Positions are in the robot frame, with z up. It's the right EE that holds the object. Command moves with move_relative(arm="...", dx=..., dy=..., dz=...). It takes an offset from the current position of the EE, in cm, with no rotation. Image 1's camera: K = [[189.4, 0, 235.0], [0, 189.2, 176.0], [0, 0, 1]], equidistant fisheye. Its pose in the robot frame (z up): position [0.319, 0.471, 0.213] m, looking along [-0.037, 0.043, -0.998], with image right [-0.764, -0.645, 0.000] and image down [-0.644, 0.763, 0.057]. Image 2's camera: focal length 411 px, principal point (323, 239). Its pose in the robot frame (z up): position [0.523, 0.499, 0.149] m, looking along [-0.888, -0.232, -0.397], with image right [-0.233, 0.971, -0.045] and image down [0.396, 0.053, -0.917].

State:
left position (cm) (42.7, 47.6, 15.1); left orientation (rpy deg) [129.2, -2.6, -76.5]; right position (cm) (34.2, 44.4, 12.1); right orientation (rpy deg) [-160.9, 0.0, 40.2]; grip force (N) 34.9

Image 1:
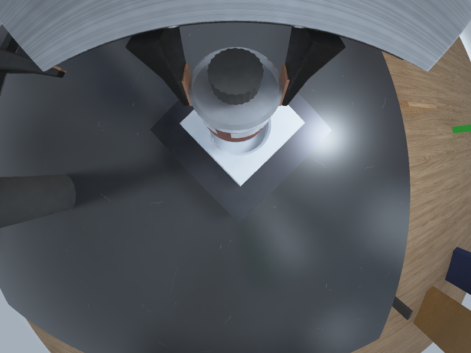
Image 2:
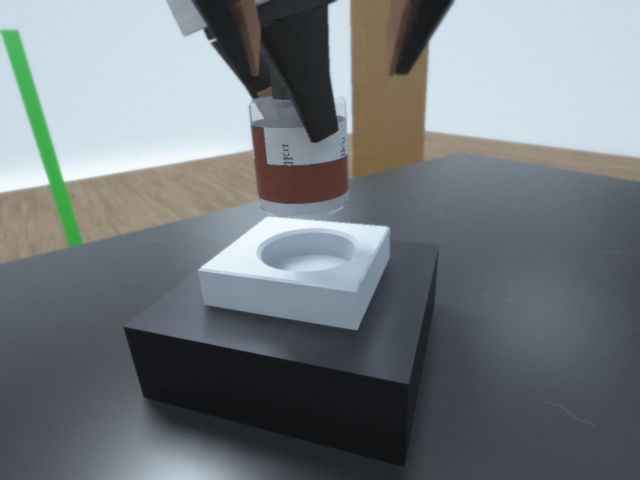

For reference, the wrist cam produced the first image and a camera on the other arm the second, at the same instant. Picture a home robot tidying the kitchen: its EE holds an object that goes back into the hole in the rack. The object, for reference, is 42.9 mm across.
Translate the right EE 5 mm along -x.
move_relative(arm="right", dx=-0.5, dy=0.0, dz=0.0)
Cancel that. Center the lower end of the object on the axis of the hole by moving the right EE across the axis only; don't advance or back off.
move_relative(arm="right", dx=-0.3, dy=0.0, dz=0.0)
